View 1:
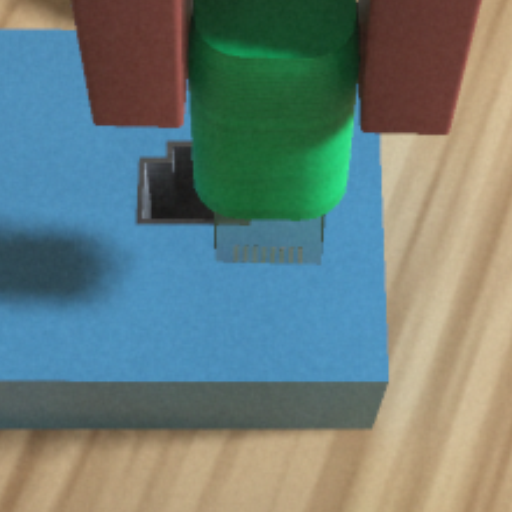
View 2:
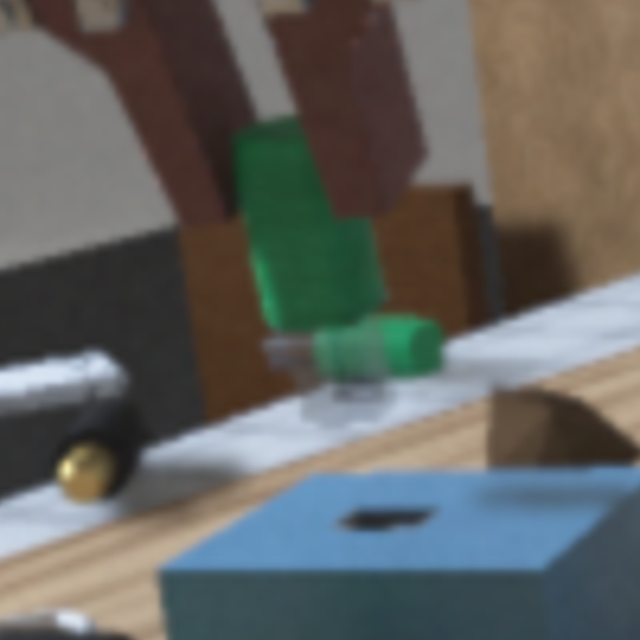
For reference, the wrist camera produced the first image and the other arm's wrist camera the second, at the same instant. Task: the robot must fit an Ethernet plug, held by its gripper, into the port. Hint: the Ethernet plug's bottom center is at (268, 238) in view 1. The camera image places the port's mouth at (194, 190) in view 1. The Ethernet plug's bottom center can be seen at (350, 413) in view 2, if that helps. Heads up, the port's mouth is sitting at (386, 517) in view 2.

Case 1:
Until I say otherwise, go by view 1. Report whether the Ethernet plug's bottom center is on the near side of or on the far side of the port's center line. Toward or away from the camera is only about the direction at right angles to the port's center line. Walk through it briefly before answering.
View 1: bottom at (268, 238), port at (194, 190)
View 2: bottom at (350, 413), port at (386, 517)
Let g be the gap along the axis, d the offset away from view 1's camera, and s the offset to the right in view 1
s ≈ 8.5 mm
In view 1 it looks -5.9 mm out along the axis: 0.37 g + 0.93 d - 0.06 s = -5.9
In view 2 it looks 15.3 mm out along the axis: 0.97 g - 0.24 d + 0.11 s = 15.3
Solving: g = 12.2 mm, d = -10.6 mm
Answer: Near side

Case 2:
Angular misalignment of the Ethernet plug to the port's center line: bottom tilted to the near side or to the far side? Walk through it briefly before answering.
Bottom at (268, 238)
30 mm back along its center line: (273, 81)
If it were straight, that would be at (273, 128)
The difference has a component of 48.7 px to the far side
At about 9.69 px/mm, that's 48.7 / 9.69 = 5.0 mm
Its top leans asin(5.0 / 30) = 10° that way, so its bottom points to the near side
Answer: Near side
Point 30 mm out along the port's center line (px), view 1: (185, 84)
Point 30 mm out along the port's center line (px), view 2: (358, 302)
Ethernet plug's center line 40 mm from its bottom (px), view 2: (290, 142)
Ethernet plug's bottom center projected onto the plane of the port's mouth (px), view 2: (361, 496)
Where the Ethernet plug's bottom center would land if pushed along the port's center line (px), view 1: (267, 273)

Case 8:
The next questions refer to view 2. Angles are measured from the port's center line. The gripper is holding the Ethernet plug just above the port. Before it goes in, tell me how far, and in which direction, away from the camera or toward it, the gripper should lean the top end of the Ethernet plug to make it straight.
9 degrees, away from the camera

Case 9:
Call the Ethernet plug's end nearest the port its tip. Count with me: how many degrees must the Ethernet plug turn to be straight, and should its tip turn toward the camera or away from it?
9 degrees, toward the camera.
